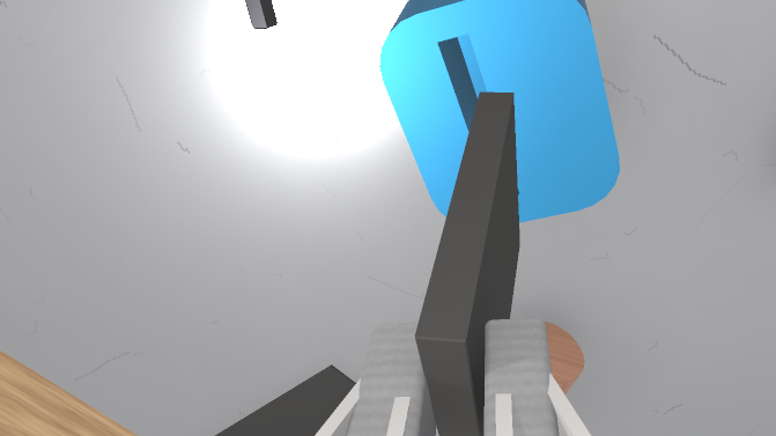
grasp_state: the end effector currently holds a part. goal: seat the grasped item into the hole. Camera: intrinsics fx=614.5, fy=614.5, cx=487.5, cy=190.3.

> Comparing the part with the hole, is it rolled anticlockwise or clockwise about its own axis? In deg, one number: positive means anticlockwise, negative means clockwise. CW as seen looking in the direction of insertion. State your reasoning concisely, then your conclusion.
Across its leading end, its midline runs from [486, 174] to [517, 175]
Matched to the hole, that would run from [487, 176] to [516, 172]
So it's rolled about 14° clockwise
Answer: -14

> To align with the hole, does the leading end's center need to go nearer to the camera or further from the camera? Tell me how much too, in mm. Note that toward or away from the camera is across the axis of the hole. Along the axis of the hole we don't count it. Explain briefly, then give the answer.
Leading end at [502, 174], hole at [481, 123]
Gap along the axis ≈ 15.0 mm
Pushed straight in, it lands at [504, 138]
Its miss has a component of 12.7 px further from the camera
Scale that way ≈ 4.12 px/mm
Offset = 12.7 / 4.12 = 3.1 mm
Answer: 3.1 mm nearer

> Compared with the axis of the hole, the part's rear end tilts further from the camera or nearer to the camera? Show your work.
If it were straight, the part would be seen about 32° from end-on
It's seen about 41° from end-on
Its rear end leans 41 - 32 = 9° further from the camera, so its leading end points nearer to the camera
Answer: Further

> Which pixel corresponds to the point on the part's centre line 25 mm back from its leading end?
[484, 271]

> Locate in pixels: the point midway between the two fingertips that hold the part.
[461, 359]

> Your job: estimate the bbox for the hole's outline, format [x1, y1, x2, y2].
[437, 33, 519, 199]

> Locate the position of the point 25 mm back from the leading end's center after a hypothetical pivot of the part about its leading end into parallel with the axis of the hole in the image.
[496, 254]

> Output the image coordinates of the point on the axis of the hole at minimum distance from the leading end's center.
[476, 158]
